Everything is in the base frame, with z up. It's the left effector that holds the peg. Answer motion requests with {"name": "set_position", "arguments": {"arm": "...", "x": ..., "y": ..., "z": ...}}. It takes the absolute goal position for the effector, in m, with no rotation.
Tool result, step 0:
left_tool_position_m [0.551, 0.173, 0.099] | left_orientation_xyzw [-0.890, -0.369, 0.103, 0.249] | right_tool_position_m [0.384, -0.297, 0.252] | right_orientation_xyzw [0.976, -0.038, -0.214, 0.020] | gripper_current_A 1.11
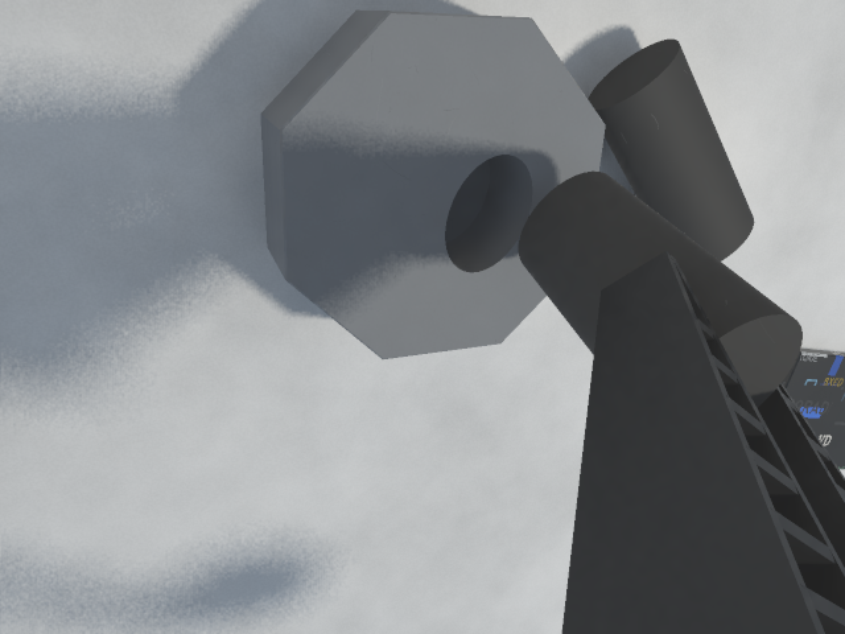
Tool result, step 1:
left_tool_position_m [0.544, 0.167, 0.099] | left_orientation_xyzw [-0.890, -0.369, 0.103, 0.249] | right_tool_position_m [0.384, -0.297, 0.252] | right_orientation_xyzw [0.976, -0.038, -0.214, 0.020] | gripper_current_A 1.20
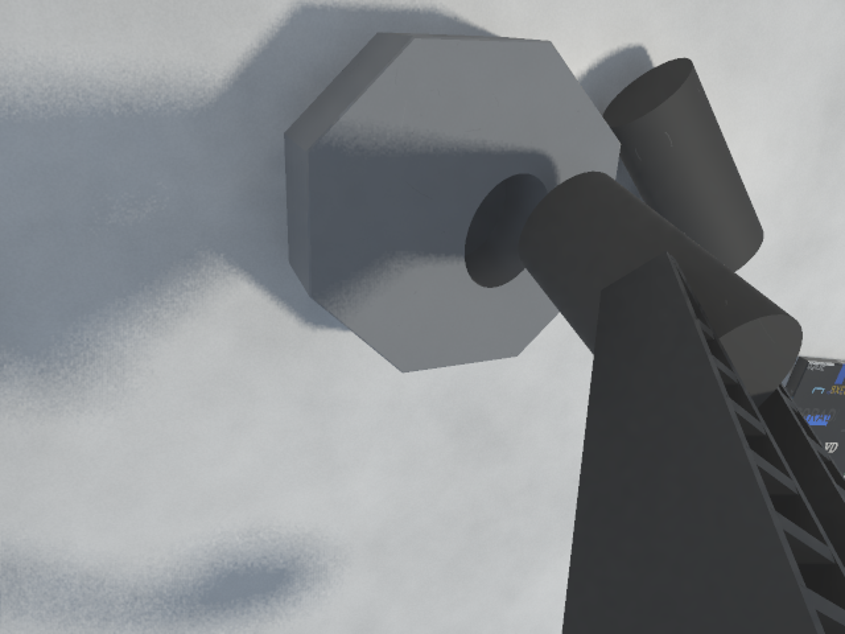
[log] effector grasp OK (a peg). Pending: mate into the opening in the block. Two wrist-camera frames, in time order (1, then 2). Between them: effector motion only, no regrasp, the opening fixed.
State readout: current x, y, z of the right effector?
[0.384, -0.297, 0.252]

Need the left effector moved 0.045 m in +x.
{"name": "set_position", "arguments": {"arm": "left", "x": 0.589, "y": 0.167, "z": 0.099}}
